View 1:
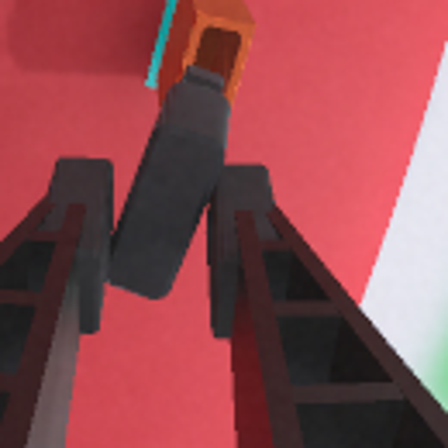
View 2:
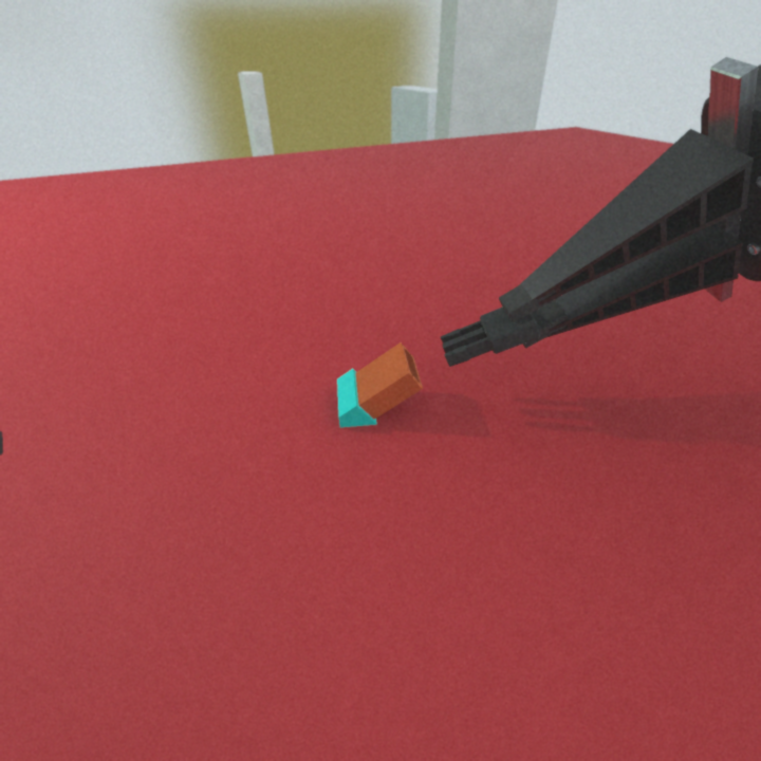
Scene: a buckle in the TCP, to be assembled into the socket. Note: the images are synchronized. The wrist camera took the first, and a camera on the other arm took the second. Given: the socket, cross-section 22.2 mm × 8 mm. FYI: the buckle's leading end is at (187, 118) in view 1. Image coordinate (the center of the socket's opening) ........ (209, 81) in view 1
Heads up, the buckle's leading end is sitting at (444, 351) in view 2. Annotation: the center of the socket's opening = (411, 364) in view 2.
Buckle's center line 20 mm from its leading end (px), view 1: (176, 157)
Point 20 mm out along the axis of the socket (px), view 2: (446, 341)
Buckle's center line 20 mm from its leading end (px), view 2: (484, 335)
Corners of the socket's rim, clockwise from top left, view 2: (403, 346), (412, 356), (420, 383), (410, 372)
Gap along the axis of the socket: 16.4 mm
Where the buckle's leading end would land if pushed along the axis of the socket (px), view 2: (417, 369)
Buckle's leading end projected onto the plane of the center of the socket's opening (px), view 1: (180, 83)
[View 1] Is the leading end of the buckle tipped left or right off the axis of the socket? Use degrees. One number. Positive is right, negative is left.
+8
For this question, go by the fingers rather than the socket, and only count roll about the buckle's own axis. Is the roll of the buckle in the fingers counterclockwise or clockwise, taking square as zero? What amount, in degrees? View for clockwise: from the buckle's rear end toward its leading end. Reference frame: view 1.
17 degrees clockwise
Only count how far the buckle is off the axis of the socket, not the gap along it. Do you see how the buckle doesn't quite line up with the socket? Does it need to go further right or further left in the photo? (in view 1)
It needs to go further right.
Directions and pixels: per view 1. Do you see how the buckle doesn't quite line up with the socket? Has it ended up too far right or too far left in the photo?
It's ended up too far left.
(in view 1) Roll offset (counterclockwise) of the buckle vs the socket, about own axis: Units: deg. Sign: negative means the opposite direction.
-5
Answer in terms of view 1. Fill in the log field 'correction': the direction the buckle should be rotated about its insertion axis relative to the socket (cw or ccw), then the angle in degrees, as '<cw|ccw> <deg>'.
ccw 5
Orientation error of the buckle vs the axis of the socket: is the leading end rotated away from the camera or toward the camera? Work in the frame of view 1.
Away
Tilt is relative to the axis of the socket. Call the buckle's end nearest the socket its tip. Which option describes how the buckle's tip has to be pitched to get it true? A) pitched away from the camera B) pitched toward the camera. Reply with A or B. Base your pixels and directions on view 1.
B
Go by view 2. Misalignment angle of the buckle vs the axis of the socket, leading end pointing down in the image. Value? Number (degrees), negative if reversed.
-11
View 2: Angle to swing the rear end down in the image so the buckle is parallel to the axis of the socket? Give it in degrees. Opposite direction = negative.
-11
